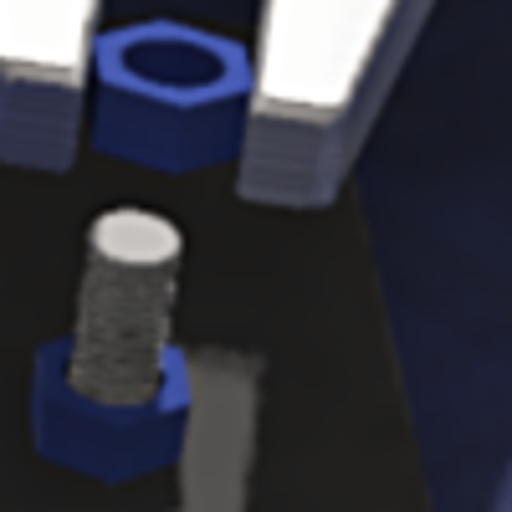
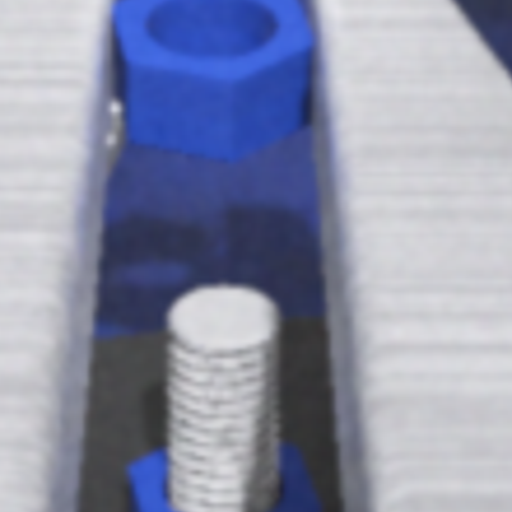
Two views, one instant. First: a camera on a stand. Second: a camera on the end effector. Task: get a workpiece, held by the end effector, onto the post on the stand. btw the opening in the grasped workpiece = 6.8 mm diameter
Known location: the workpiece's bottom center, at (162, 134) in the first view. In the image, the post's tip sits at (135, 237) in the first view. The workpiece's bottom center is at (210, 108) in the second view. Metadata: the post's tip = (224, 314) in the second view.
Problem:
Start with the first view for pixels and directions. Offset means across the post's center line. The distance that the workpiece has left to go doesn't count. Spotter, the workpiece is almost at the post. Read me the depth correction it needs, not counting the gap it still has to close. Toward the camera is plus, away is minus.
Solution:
-3.4 mm

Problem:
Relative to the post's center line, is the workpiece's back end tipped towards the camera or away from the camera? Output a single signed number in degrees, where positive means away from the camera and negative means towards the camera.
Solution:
5.7

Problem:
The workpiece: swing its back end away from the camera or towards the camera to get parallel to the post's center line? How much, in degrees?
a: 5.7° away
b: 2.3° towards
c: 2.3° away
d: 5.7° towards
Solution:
d
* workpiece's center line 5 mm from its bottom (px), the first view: (172, 64)
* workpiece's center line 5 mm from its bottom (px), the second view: (211, 25)
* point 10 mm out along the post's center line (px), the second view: (225, 147)
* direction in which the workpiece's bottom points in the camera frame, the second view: [-0.01, 0.85, 0.52]
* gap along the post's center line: 10.5 mm
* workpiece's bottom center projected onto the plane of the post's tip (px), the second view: (210, 280)
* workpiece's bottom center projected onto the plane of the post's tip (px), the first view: (142, 269)

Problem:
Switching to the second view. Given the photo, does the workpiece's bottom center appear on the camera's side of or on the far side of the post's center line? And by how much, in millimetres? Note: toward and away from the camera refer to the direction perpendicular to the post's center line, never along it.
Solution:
far side, 3.4 mm

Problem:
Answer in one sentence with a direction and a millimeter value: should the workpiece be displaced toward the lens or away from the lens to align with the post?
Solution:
It should be displaced 3.4 mm toward the lens.
